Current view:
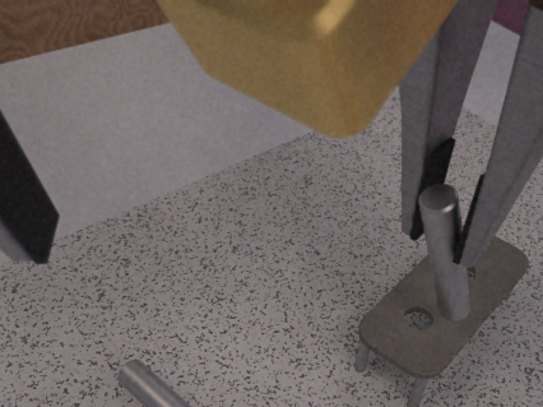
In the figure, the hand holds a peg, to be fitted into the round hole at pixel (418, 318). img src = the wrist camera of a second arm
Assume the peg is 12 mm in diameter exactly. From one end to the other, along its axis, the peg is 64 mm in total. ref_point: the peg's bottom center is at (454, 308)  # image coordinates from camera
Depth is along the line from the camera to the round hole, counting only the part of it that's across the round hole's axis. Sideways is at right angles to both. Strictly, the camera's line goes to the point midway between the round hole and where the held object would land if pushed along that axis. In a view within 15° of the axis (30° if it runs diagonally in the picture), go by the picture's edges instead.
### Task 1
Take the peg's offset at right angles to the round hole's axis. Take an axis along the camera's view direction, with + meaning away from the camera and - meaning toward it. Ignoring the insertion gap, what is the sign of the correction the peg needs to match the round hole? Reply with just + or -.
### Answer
+
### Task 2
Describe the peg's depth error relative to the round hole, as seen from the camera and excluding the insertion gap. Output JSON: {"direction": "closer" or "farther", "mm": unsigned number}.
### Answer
{"direction": "closer", "mm": 4.6}
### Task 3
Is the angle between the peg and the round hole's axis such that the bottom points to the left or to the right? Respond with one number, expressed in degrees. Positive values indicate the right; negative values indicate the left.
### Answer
15
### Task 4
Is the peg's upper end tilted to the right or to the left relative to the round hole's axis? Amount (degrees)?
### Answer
Left, 15°
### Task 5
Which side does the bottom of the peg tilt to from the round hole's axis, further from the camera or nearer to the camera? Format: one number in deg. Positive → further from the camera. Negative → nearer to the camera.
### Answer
14
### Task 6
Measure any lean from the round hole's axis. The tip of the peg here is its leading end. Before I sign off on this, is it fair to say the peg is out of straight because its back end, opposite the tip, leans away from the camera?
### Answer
No
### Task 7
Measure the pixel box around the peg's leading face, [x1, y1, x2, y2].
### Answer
[441, 297, 468, 320]
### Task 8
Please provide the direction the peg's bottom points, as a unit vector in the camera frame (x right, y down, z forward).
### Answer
[0.26, 0.53, 0.81]
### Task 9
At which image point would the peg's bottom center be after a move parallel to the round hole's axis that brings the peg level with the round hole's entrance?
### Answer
(445, 335)
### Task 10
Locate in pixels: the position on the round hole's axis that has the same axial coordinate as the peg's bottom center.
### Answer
(426, 291)
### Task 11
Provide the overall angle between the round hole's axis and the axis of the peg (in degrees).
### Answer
20°
